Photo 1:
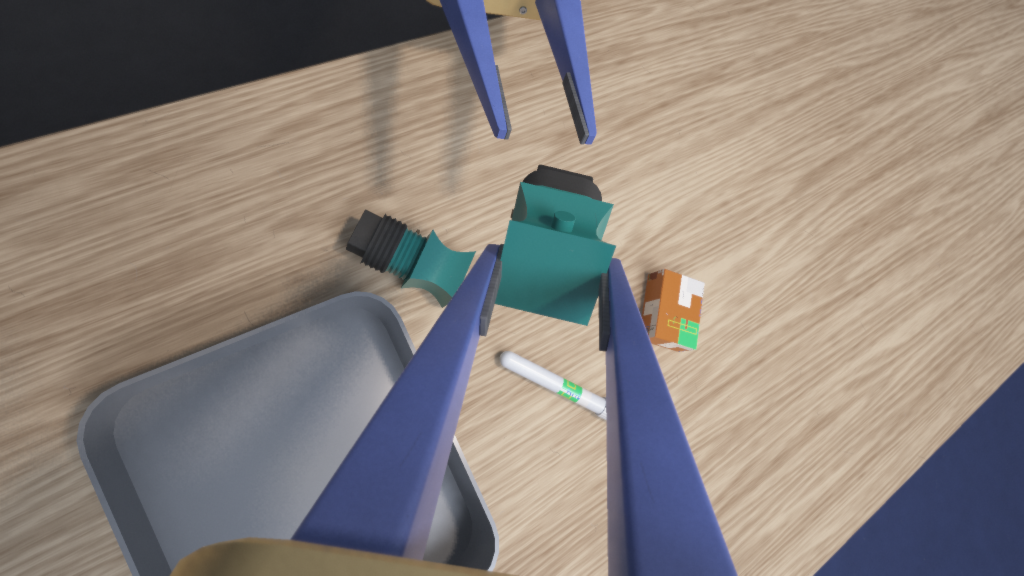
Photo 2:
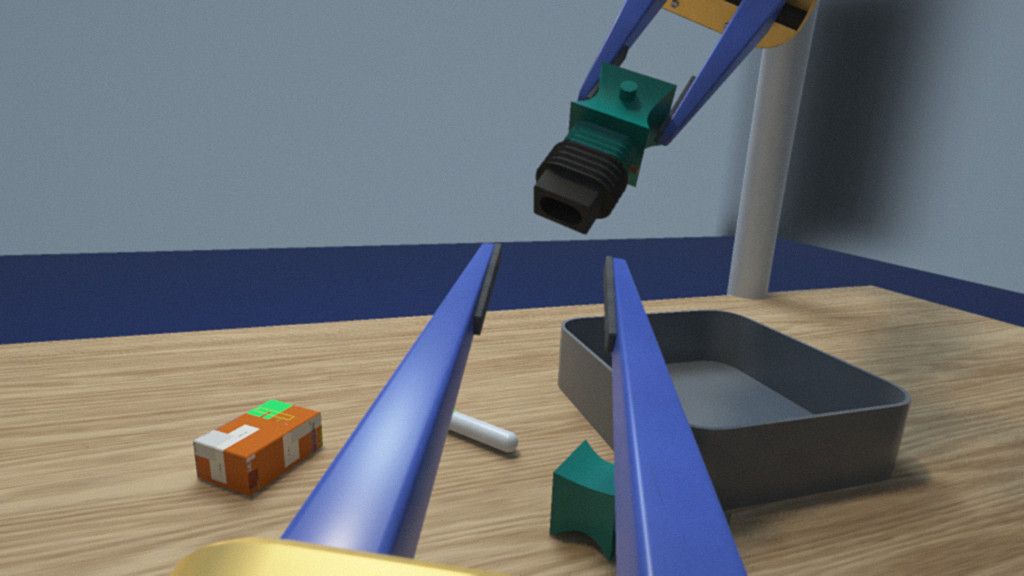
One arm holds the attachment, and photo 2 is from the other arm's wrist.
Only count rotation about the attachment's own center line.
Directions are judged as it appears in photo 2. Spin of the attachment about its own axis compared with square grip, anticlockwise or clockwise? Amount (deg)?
8° anticlockwise
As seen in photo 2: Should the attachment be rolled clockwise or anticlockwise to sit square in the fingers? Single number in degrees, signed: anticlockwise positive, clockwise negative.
-8
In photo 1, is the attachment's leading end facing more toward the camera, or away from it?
away
